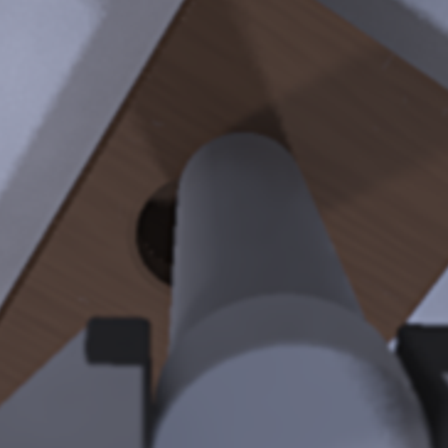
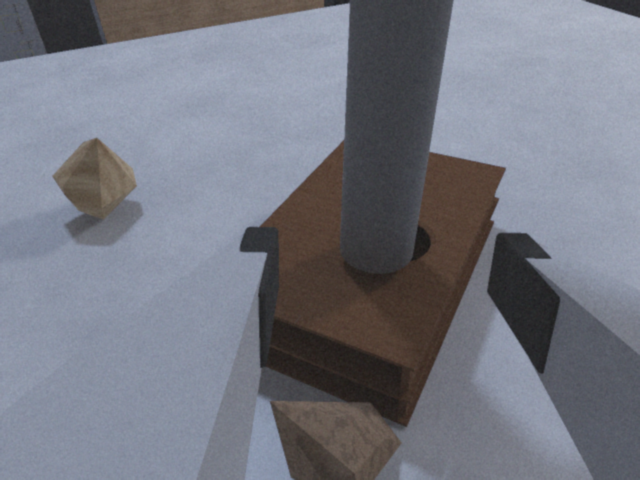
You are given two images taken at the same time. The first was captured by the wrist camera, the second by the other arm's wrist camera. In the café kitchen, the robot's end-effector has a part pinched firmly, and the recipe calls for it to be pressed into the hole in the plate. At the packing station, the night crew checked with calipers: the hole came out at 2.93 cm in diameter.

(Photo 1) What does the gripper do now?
Swing the part's back end 3 deg to the right, pivoting on its tip. Shift the part 13 mm to the left and 8 mm away from the viewer. Then guide it straight in.

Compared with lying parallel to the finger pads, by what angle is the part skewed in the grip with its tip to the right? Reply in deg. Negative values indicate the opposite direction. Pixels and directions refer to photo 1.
3
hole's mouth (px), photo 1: (195, 235)
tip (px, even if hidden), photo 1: (240, 193)
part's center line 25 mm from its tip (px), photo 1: (245, 222)
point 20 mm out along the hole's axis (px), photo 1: (200, 261)
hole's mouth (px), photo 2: (395, 238)
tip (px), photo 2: (375, 252)
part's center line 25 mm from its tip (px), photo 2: (381, 200)
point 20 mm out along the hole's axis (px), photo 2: (398, 199)
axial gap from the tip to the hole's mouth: 3 mm
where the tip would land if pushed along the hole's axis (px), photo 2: (375, 257)
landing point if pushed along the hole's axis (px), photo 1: (239, 190)

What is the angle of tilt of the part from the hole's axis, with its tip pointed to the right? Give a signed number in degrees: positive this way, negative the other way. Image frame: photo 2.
-3

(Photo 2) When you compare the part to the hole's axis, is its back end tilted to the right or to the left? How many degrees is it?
3 deg right
